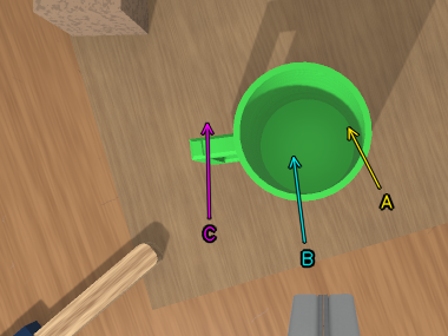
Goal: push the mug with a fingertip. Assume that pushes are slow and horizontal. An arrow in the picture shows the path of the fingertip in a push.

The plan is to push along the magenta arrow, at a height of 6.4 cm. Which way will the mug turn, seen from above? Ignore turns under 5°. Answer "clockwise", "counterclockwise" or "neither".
clockwise
